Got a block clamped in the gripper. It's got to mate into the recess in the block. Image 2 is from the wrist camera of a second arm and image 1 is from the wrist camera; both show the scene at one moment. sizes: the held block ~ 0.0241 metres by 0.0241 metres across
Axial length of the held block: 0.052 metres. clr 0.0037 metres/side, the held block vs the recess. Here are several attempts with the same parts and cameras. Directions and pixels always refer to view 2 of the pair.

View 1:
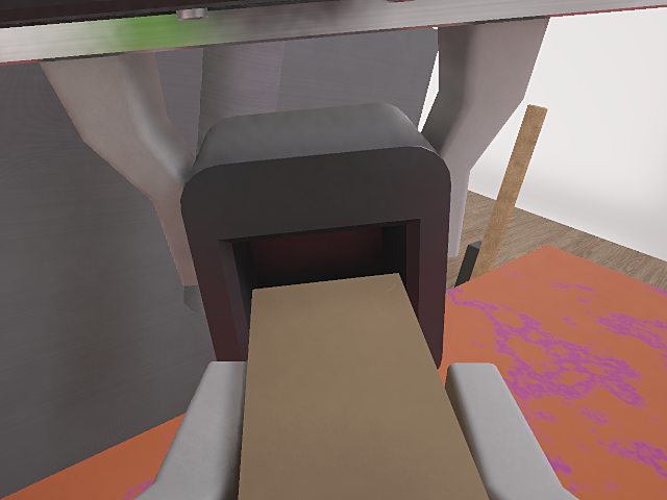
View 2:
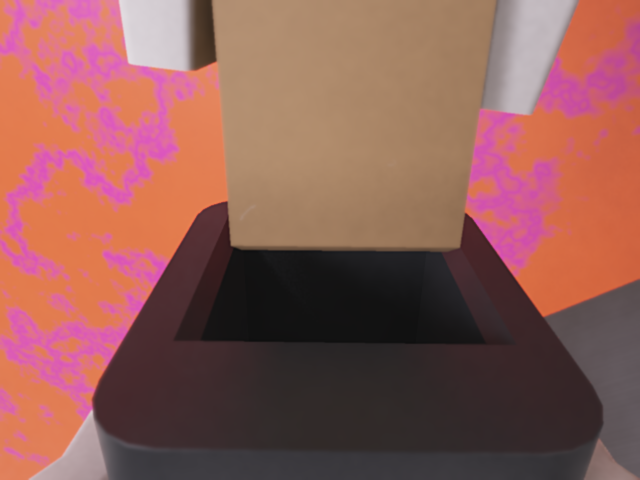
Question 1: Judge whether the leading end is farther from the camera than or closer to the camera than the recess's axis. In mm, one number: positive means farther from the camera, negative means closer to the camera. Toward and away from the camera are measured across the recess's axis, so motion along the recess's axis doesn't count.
0
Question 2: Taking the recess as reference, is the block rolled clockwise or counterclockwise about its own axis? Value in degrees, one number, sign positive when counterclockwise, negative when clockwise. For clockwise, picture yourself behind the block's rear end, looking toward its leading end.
0
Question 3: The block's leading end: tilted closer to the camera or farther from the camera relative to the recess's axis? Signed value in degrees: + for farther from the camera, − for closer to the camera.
0
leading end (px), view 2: (340, 210)

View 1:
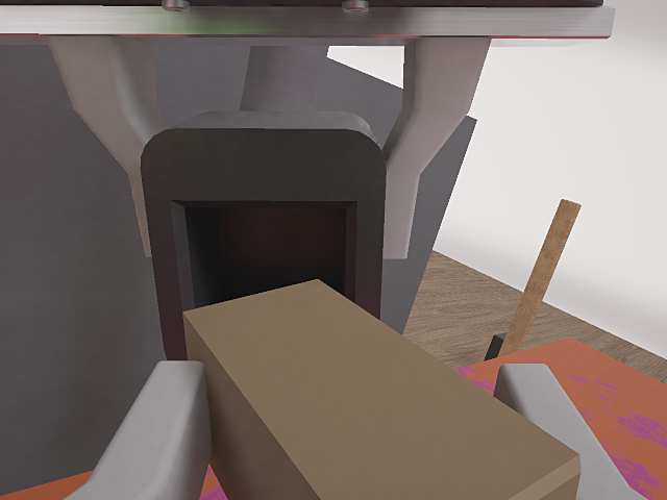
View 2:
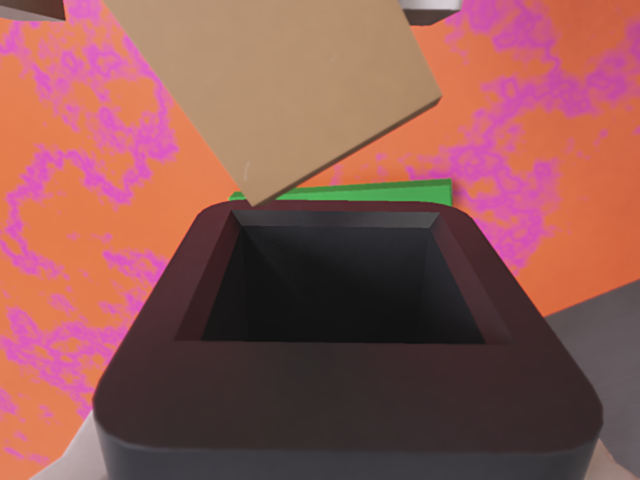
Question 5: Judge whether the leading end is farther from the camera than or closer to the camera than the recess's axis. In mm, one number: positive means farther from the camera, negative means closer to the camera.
6
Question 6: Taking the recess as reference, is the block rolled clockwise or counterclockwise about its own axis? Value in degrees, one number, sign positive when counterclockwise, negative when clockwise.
0
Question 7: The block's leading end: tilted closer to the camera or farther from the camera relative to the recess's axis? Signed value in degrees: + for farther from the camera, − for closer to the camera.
3
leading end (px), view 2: (341, 132)
